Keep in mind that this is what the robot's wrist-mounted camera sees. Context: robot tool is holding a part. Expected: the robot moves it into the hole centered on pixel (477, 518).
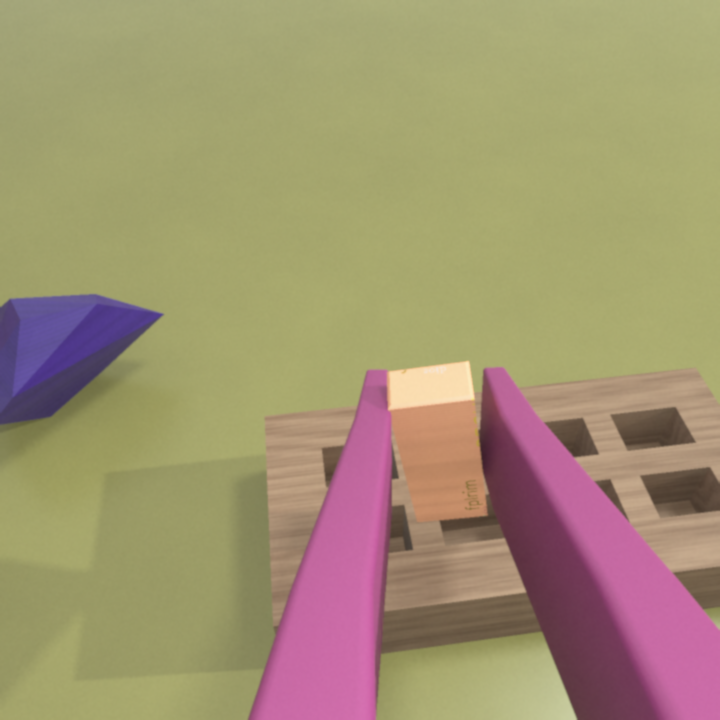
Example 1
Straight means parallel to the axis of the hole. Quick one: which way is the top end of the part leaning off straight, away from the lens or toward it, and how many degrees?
Toward the lens, 2°
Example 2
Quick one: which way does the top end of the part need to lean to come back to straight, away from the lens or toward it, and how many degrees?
Away from the lens, 2°
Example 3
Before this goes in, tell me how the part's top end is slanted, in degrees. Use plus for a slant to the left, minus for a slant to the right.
+9°
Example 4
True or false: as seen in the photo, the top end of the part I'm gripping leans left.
True
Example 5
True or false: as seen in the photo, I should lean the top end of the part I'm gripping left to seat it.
False
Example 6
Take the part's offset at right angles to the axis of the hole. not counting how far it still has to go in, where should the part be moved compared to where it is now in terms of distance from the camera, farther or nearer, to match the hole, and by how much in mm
farther, 2.8 mm
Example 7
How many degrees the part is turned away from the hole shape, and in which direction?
7° clockwise
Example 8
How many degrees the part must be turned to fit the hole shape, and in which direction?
7° counterclockwise
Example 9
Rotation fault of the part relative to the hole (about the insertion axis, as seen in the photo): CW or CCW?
CW
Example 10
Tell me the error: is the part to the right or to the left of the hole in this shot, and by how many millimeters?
To the left, 6.1 millimeters
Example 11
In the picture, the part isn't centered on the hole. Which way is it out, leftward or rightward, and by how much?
Leftward, 6.1 mm
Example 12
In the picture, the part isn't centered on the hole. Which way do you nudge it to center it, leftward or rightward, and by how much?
Rightward, 6.1 mm
